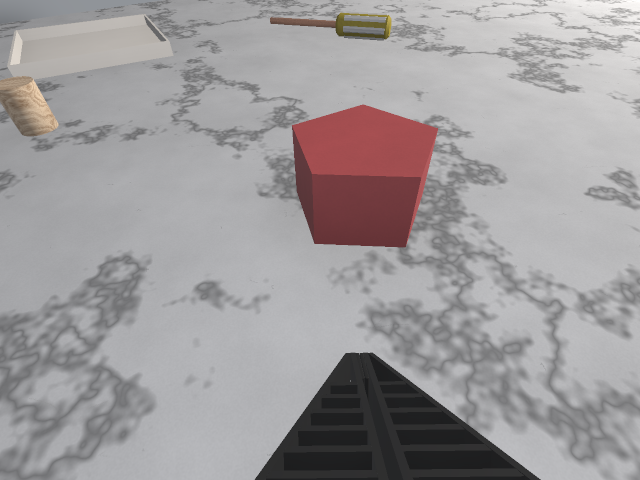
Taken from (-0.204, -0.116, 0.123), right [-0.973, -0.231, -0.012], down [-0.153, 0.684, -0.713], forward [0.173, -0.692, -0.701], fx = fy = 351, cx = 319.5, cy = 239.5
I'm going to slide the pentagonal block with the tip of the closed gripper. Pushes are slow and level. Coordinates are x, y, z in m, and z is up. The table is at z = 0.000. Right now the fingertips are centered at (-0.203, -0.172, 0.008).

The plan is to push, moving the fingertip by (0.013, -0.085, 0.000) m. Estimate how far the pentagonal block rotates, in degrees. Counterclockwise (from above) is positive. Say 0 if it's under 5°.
0

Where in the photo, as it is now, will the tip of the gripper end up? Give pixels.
(359, 205)

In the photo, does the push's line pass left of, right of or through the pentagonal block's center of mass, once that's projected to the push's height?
Through it
